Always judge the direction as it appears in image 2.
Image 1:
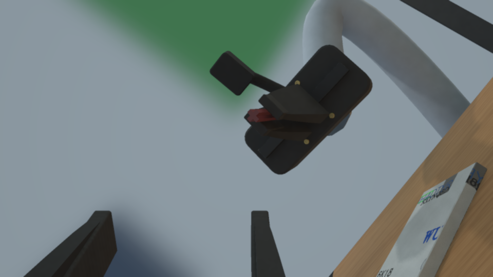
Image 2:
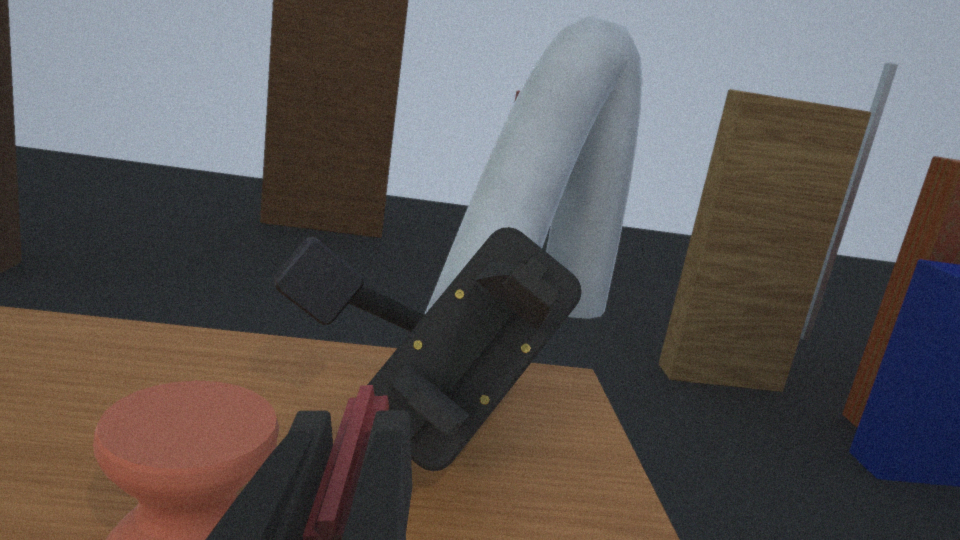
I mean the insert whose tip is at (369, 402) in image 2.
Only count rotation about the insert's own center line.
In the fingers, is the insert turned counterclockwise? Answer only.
yes
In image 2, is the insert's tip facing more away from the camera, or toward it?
away
